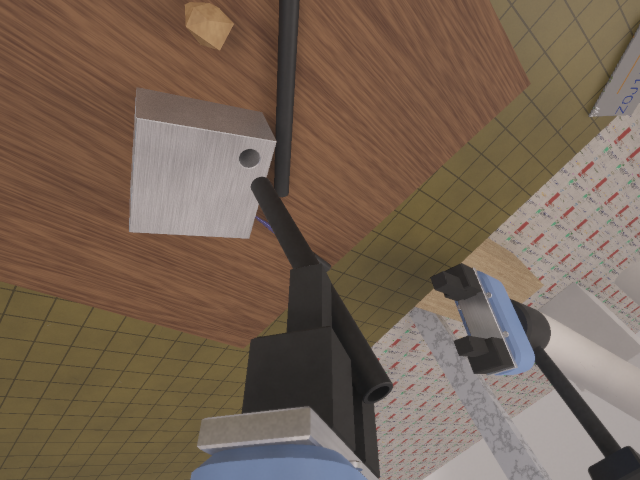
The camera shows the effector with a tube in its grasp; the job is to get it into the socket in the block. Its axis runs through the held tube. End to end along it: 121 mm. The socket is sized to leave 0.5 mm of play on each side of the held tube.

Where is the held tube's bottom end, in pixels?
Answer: (260, 185)
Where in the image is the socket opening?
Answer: (249, 158)
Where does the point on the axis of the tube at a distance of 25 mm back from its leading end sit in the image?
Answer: (276, 213)
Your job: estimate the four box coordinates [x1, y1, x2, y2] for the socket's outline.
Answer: [239, 149, 259, 168]
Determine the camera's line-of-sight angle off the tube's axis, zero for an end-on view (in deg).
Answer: 34.7
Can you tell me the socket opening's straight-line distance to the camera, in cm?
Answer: 22.6 cm
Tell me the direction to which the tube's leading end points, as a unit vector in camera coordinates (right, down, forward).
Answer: [-0.39, -0.61, 0.69]
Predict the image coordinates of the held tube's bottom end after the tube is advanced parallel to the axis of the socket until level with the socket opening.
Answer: (251, 161)
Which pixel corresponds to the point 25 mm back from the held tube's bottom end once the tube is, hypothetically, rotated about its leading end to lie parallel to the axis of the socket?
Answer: (272, 215)
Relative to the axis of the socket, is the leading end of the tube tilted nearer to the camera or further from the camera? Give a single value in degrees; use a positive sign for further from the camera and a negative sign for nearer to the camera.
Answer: +0.6
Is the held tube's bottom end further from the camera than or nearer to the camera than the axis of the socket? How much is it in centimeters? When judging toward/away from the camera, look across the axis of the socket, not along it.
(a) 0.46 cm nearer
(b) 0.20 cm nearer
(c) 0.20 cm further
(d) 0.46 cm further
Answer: c
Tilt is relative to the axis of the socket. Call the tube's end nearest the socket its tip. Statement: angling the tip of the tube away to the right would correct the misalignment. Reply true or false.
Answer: true
